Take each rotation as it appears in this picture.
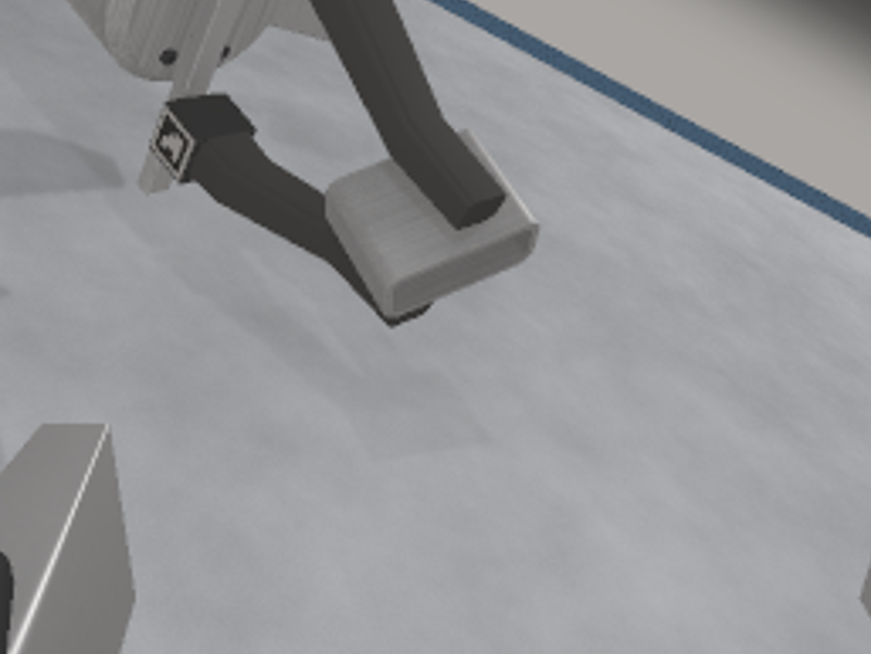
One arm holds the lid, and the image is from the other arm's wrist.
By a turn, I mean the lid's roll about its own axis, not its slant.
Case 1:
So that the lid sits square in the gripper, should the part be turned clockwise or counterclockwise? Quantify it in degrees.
27° clockwise
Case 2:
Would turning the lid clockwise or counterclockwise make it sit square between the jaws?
Clockwise
